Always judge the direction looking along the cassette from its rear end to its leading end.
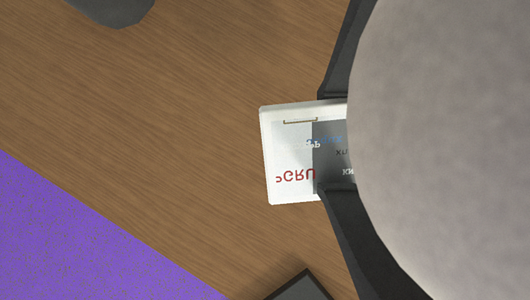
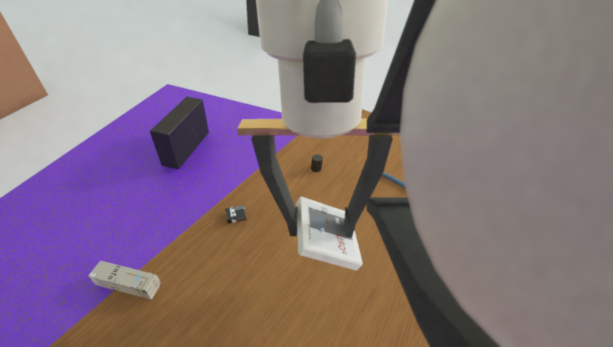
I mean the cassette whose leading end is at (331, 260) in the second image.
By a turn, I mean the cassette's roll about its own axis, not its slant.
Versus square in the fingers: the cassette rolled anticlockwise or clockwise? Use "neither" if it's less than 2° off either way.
anticlockwise
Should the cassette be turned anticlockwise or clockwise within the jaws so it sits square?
clockwise
